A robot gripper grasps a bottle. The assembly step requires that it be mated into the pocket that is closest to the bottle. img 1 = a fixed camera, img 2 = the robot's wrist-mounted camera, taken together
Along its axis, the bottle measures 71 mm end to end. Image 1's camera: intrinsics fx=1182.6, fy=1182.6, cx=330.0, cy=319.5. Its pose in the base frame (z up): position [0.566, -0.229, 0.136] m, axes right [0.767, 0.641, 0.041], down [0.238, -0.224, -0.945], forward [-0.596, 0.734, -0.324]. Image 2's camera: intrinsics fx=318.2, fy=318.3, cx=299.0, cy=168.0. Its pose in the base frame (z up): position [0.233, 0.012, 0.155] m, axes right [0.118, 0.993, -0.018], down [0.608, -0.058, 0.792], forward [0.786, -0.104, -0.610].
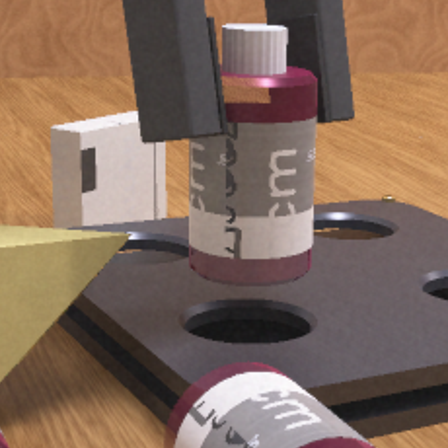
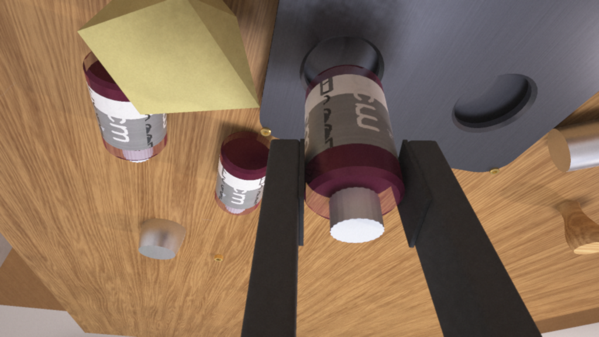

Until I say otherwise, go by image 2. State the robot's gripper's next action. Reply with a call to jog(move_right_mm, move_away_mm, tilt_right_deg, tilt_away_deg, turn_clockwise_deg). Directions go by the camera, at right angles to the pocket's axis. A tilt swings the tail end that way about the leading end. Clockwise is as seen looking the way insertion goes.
jog(0.1, -0.4, 0, 0, 0)
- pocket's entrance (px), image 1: (248, 320)
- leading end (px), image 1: (250, 270)
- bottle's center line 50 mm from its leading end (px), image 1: (253, 102)
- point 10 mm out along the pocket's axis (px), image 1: (248, 288)
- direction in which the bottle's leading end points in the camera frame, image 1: [-0.04, 0.94, 0.33]
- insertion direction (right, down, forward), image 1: [-0.04, 0.95, 0.32]
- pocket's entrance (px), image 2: (341, 74)
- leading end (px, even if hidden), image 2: (343, 95)
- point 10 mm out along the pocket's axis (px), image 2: (342, 86)
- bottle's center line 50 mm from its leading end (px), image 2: (351, 181)
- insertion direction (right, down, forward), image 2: [0.02, -0.79, 0.61]
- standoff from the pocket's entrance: 15.8 mm
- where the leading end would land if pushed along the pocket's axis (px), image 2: (341, 74)
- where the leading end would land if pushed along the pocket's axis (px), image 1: (249, 320)

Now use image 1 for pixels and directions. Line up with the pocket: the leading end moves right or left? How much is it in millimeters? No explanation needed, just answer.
left, 0.3 mm

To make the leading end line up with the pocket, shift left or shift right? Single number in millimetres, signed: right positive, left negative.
-0.3
